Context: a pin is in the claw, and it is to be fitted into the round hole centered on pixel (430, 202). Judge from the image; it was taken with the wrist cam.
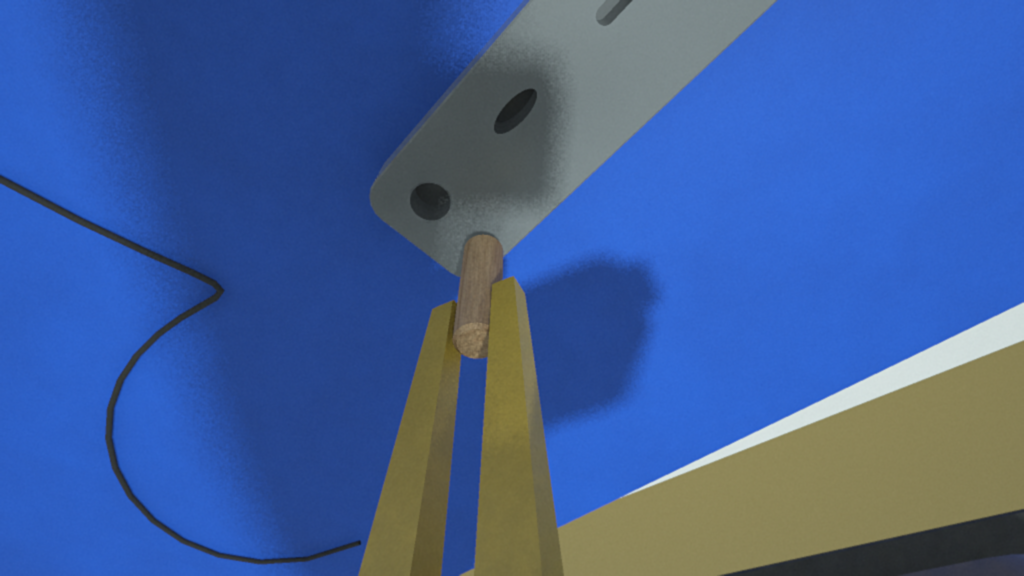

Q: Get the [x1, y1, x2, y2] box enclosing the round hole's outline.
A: [409, 183, 450, 221]

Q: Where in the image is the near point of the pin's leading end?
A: (486, 236)

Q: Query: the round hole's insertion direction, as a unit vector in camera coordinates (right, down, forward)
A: [-0.01, -0.53, 0.85]

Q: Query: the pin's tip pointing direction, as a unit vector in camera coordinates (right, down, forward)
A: [0.00, -0.60, 0.80]

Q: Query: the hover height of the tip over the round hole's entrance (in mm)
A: 6.4

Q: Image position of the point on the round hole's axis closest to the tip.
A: (427, 213)

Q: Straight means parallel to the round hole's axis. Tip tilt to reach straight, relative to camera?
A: 5° away from the camera.

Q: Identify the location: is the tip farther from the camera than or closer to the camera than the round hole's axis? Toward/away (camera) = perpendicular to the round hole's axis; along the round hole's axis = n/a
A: Farther

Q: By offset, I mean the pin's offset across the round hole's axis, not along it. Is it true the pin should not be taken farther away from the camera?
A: Yes

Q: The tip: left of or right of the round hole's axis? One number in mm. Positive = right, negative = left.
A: 15.9

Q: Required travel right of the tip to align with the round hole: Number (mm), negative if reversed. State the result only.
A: -15.9
